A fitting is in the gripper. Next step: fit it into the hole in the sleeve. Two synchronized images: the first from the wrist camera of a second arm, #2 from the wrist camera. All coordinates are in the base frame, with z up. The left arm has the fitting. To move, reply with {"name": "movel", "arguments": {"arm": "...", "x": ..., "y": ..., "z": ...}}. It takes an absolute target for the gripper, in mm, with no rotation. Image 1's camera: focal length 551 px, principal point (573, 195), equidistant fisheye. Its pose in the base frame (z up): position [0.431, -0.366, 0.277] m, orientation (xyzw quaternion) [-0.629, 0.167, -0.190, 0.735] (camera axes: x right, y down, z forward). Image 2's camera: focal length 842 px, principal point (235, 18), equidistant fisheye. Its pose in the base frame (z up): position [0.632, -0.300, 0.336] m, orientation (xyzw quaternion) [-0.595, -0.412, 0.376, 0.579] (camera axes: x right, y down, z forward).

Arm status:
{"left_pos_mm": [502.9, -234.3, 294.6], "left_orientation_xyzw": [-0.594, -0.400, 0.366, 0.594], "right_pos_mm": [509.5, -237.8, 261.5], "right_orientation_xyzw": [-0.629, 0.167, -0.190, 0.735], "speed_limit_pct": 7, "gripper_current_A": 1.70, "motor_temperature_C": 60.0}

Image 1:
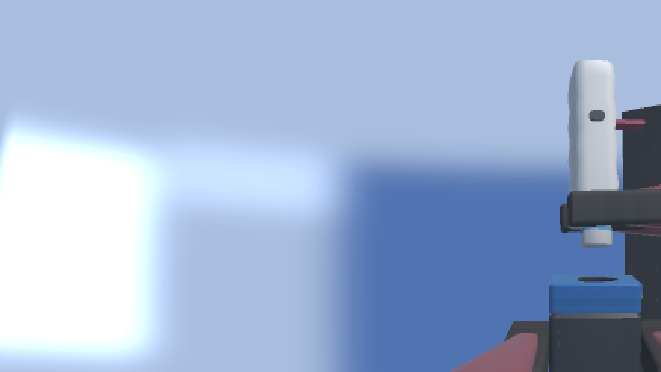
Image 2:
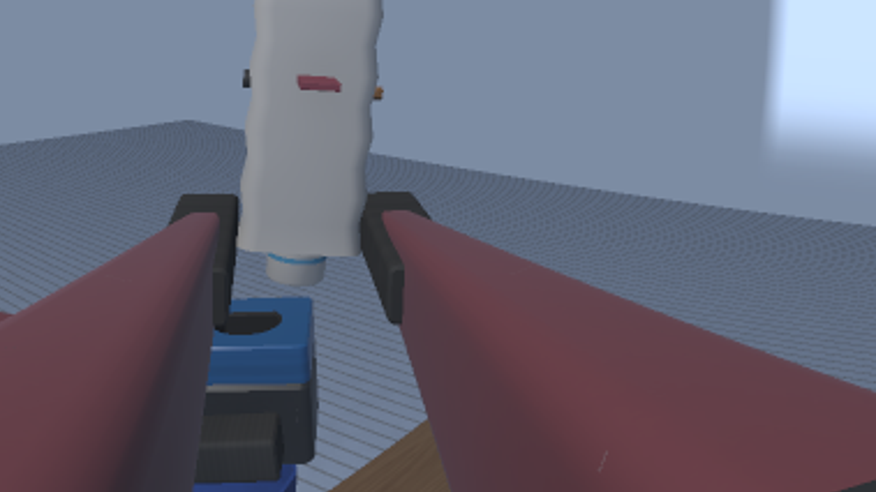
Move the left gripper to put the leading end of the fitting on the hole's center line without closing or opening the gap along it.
{"name": "movel", "arguments": {"arm": "left", "x": 498.4, "y": -242.0, "z": 293.6}}
